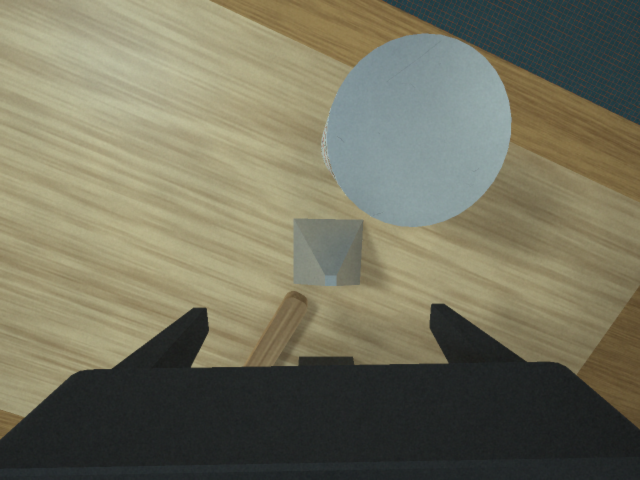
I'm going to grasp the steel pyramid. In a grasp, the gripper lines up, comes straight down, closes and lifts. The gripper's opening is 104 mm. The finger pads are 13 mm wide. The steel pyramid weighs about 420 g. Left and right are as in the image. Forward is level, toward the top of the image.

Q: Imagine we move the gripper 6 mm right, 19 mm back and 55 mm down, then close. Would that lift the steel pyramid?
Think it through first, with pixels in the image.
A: Open fingertips: (247, 304) and (409, 301)
Their height above the table: 37 mm
Way in: clear.
Between the pads: nothing. They close 6 mm to the side of it.
Answer: No

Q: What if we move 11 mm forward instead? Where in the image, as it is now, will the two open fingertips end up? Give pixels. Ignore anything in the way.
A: (205, 297) and (432, 293)

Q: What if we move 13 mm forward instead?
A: (205, 292) and (432, 289)

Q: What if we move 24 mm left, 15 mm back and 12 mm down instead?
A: (170, 334) and (373, 330)

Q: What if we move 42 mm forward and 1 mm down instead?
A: (200, 230) and (437, 227)
